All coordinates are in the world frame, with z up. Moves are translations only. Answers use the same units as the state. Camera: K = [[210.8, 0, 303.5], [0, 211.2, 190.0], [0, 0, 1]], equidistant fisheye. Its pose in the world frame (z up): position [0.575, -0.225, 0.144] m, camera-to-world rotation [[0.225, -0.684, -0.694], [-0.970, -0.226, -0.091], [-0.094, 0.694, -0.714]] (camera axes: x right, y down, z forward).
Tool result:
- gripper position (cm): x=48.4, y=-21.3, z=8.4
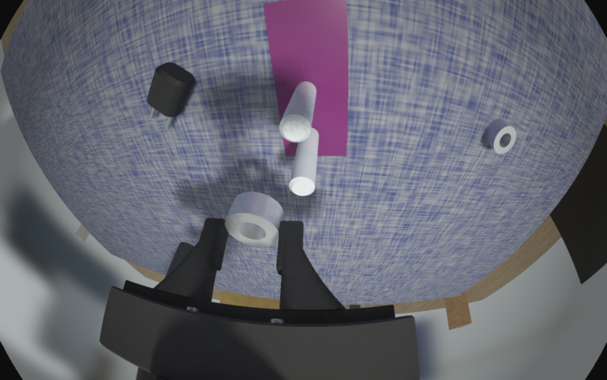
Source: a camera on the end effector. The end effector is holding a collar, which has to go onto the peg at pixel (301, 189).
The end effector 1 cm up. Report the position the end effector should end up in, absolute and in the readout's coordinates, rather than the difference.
x=48.4, y=-21.3, z=9.4
